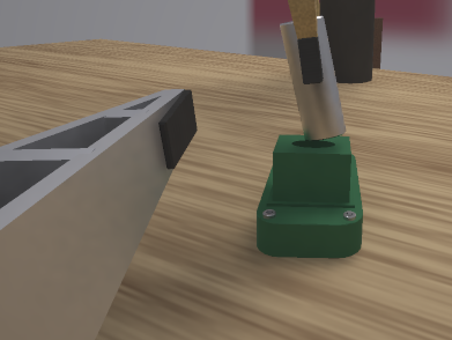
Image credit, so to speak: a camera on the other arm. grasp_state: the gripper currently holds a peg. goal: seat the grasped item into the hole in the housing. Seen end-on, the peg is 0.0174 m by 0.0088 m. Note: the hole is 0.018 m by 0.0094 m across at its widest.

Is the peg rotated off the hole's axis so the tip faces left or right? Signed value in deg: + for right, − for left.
13

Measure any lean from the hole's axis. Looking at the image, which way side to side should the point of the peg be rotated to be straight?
Left

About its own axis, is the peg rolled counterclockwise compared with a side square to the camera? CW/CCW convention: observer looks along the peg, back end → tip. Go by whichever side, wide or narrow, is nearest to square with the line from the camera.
no

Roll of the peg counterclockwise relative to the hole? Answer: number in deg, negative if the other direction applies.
-1

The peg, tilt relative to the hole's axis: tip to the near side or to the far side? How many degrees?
0°
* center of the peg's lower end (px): (325, 136)
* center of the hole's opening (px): (313, 143)
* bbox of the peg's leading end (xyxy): [306, 131, 345, 140]
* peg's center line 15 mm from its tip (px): (318, 101)
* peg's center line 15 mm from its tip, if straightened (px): (326, 100)
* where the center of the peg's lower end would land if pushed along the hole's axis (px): (325, 145)
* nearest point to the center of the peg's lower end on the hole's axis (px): (313, 134)
